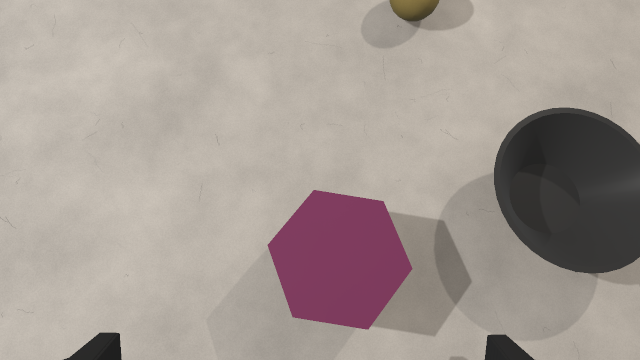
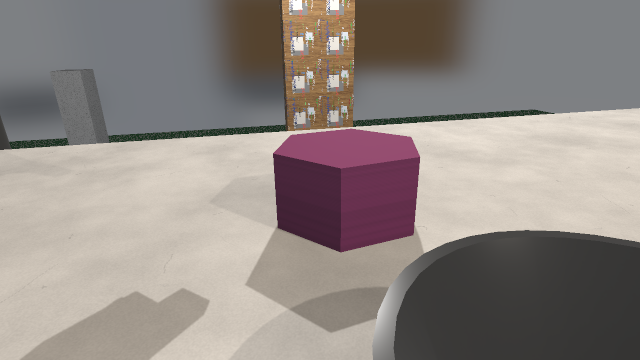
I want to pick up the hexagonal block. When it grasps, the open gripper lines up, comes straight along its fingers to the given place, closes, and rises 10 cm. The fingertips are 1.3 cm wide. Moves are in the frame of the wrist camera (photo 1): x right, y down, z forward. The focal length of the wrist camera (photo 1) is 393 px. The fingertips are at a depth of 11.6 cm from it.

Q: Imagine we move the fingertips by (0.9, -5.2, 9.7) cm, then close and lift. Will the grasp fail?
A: Yes
